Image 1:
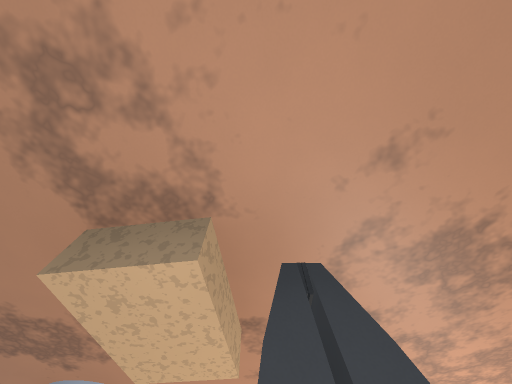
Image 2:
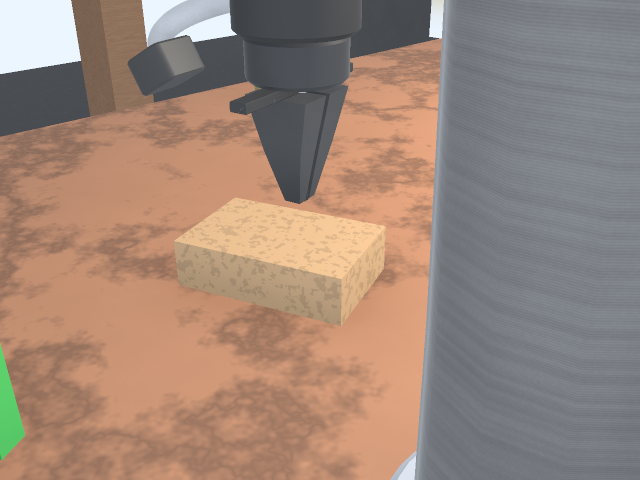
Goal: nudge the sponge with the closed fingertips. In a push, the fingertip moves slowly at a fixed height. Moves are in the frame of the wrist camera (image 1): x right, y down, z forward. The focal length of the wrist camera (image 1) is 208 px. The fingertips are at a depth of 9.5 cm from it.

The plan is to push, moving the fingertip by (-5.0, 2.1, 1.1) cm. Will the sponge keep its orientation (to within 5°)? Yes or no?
Yes
